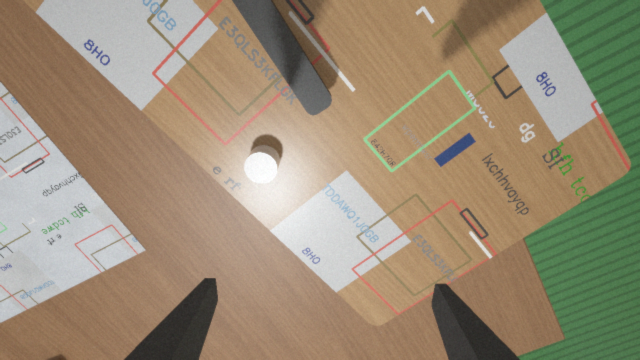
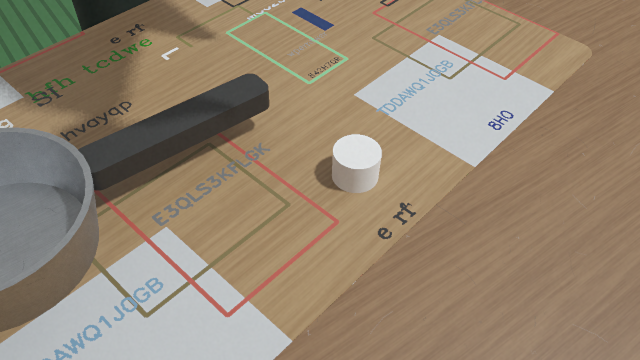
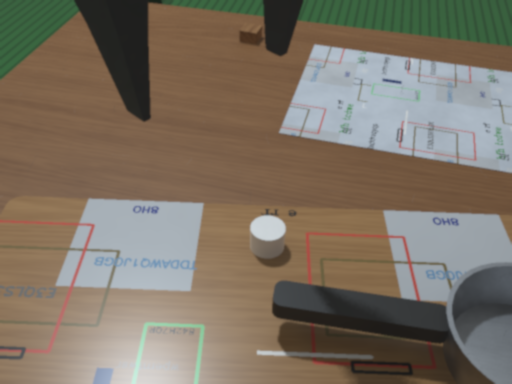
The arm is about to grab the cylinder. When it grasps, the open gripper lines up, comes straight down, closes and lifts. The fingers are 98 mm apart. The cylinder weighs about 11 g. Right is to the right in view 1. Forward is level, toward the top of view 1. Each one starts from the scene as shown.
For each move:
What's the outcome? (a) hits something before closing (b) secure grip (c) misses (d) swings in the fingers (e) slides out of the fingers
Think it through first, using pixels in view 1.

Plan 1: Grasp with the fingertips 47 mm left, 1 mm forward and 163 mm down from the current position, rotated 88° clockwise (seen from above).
Open fingertips: [267, 106] and [273, 211]
Their height above the table: 10 mm
Way in: clear.
The fingers overlap it by 11 mm from their tips.
Width at the pads: 27 mm
Once gripped, the pads press on it head-on.
Weight: about 11 g
Center of mass: [262, 163], 8 mm horizontally from the middle of where it's gripped
The pads can hold that.
Answer: b

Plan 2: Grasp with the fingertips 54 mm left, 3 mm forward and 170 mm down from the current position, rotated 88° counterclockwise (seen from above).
Open fingertips: [263, 206] and [263, 103]
Their height above the table: 4 mm
Way in: clear.
The fingers overlap it by 17 mm from their tips.
Width at the pads: 27 mm
Once gripped, the pads press on it head-on.
Weight: about 11 g
Center of mass: [262, 163], 0 mm horizontally from the middle of where it's gripped
The pads can hold that.
Answer: b

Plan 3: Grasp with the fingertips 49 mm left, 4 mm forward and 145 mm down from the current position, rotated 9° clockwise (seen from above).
Open fingertips: [205, 157] and [322, 176]
Their height above the table: 28 mm
Way in: clear.
Between the pads: nothing. They close 8 mm short of it.
Answer: c

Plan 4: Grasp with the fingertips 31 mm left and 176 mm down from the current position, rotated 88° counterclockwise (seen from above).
Open fingertips: [289, 206] and [291, 105]
Their height above the table: -3 mm
Way in: a finger hits the pan at [300, 103].
Answer: a

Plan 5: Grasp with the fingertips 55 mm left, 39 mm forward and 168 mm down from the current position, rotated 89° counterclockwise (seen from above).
Open fingertips: [262, 172] and [258, 58]
Their height above the table: 5 mm
Way in: a finger hits the cylinder at [253, 180].
Answer: a

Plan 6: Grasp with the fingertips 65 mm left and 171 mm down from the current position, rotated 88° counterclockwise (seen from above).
Open fingertips: [253, 209] and [251, 106]
Their height above the table: 2 mm
Way in: clear.
The fingers overlap it by 18 mm from their tips.
Width at the pads: 26 mm
Once gripped, the pads press on it about 5° from head-on.
Weight: about 11 g
Center of mass: [262, 163], 10 mm horizontally from the middle of where it's gripped
The pads can hold that.
Answer: b
